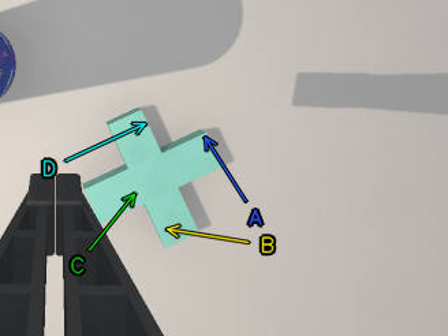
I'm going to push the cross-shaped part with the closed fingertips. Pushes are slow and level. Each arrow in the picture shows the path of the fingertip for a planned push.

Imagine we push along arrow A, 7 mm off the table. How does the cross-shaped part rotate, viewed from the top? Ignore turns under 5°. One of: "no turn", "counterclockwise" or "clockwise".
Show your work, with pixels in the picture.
The push goes from [245, 201] to [205, 137].
In the picture, it goes mostly up.
The center of mass is at [150, 175].
The push's line passes right of the center of mass.
Pushing up, right of the center of mass, turns it counterclockwise.
Answer: counterclockwise
